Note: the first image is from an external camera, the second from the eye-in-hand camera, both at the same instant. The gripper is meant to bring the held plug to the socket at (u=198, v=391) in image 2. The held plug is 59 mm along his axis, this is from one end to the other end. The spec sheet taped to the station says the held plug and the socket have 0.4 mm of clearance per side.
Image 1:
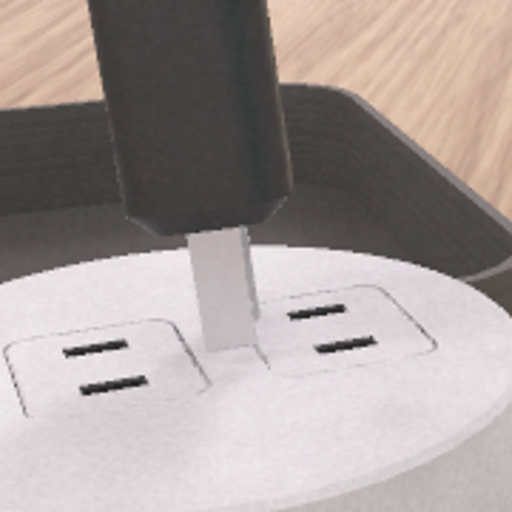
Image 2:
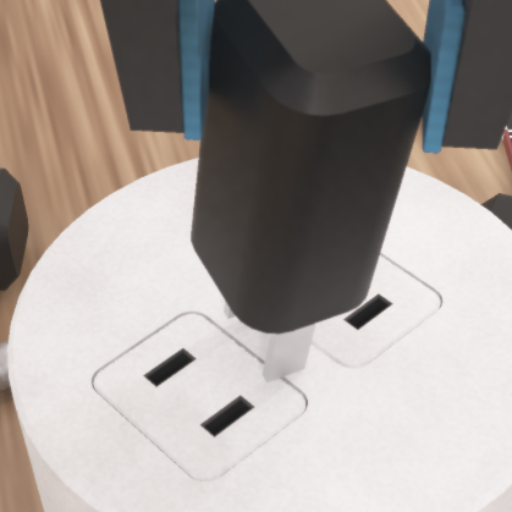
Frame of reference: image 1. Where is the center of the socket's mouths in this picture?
(331, 328)
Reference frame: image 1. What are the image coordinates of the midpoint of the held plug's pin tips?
(234, 334)
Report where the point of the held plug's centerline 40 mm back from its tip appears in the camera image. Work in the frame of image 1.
(183, 21)
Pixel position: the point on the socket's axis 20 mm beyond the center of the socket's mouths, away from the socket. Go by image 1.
(322, 182)
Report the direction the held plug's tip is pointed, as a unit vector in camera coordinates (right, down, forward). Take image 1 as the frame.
[0.10, 0.96, 0.25]
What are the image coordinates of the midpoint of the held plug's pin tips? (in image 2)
(263, 341)
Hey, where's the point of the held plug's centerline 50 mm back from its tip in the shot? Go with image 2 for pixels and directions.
(315, 77)
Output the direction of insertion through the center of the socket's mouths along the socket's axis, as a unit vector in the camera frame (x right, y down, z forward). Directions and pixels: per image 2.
[0.04, 0.64, 0.77]
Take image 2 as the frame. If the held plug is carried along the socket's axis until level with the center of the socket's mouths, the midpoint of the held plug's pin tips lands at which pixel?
(263, 347)
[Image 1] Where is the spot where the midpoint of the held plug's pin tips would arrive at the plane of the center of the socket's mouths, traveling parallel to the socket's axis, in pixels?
(235, 343)
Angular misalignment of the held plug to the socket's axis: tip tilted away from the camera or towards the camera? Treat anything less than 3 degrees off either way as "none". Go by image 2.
away
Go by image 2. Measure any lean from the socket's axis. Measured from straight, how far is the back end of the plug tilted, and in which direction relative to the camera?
4°, toward the camera
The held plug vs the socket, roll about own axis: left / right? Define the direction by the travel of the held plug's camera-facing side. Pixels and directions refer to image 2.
left
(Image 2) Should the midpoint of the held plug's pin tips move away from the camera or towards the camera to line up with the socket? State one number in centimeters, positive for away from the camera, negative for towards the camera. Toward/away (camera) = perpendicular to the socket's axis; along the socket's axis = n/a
-0.8
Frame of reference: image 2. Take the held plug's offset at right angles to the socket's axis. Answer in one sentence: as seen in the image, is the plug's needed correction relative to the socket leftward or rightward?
Its needed correction is leftward.
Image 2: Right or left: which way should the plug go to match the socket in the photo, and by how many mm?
Left, 10 mm
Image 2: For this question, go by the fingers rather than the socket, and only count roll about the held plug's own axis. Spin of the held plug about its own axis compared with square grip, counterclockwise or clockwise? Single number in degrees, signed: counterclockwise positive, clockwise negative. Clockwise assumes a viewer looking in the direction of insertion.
32
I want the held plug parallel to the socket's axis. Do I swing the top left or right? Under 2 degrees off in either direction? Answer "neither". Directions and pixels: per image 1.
right
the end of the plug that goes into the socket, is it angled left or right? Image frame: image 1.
right
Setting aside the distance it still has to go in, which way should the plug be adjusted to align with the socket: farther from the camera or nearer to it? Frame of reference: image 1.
Farther
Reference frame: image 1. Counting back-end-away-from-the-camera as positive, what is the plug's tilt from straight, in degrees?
7 degrees
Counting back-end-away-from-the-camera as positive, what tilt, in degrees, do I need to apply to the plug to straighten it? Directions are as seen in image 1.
-7 degrees
